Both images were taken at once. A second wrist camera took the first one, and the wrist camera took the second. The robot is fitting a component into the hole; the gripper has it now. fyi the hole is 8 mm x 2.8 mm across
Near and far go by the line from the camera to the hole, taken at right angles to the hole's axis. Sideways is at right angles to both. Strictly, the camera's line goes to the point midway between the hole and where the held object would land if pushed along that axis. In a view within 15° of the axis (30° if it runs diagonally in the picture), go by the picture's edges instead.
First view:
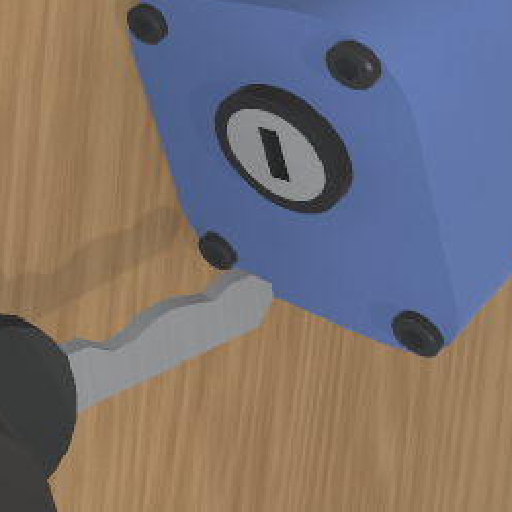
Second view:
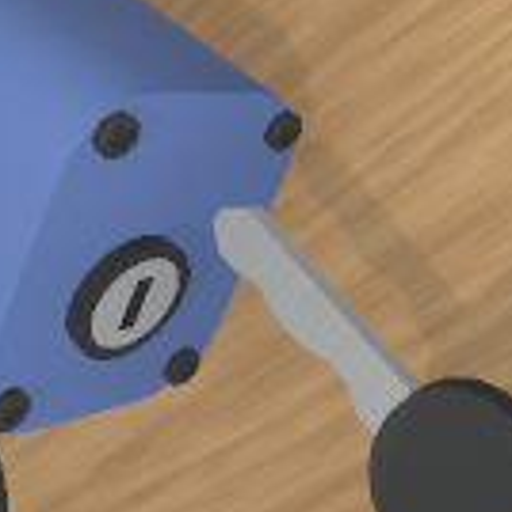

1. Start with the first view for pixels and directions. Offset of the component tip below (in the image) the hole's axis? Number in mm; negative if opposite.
10.8
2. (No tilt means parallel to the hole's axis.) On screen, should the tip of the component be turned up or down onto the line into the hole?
up
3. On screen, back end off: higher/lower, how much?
Higher, 14°
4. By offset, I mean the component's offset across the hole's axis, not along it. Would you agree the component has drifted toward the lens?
No
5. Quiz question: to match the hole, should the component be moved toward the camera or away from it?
Toward it
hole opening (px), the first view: (274, 154)
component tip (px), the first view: (265, 287)
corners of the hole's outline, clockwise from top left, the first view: (257, 125), (276, 131), (290, 182), (271, 176)
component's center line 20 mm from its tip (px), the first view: (144, 343)
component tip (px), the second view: (224, 212)
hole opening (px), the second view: (136, 303)
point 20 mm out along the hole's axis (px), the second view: (234, 399)
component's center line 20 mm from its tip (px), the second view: (328, 331)
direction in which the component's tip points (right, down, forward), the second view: [-0.66, -0.63, 0.40]
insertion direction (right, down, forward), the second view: [-0.70, -0.44, 0.56]
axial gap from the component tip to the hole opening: 6.4 mm
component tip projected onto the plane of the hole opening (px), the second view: (192, 186)
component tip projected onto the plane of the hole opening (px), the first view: (294, 259)
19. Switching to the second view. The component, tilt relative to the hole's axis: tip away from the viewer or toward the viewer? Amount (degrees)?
13° toward
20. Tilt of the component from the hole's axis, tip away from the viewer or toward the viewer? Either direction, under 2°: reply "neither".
toward
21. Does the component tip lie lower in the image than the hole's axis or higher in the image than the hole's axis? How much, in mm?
15.6 mm higher
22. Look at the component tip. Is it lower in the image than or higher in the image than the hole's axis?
higher
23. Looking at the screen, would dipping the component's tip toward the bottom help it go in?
Yes
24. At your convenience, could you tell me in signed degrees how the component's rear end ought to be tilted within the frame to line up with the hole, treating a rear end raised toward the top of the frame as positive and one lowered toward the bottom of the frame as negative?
+7°
